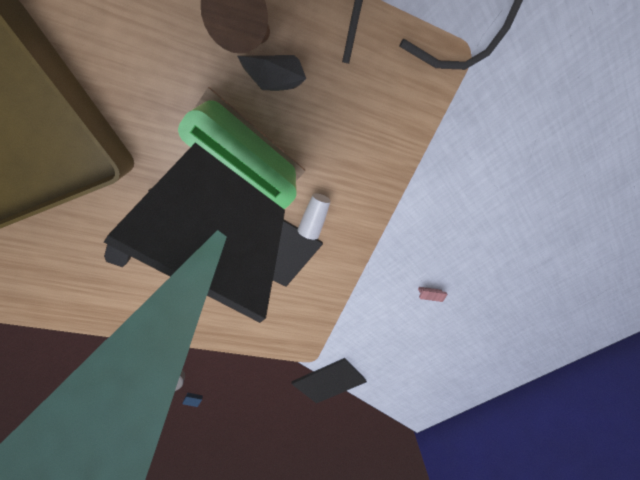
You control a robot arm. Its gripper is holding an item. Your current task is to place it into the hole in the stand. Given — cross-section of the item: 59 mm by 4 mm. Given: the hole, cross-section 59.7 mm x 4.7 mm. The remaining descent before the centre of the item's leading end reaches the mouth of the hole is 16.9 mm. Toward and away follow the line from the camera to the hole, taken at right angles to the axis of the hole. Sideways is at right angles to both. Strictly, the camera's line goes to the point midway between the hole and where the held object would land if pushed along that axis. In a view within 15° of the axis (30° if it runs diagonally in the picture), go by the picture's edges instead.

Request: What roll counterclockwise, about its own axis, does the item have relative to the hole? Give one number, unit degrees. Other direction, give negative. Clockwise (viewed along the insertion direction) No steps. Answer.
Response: 0
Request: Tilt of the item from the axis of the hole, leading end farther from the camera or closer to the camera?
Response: closer
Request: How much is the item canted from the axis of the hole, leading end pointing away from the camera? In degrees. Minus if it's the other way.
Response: -7
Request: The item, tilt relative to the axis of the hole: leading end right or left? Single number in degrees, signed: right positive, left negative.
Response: 2
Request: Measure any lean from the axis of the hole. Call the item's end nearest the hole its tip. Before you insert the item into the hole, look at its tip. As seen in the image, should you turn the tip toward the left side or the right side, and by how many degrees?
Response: The left side, 2 degrees
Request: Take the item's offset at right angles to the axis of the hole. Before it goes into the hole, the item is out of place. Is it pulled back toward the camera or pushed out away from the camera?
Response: Pushed out
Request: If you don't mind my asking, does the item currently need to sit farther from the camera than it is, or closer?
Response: closer
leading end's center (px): (241, 180)
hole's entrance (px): (238, 164)
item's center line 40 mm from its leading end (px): (222, 222)
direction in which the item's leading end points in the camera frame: [0.00, -0.62, 0.78]
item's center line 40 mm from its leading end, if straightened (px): (229, 214)
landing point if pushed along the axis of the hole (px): (245, 170)
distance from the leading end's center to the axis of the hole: 5.2 mm
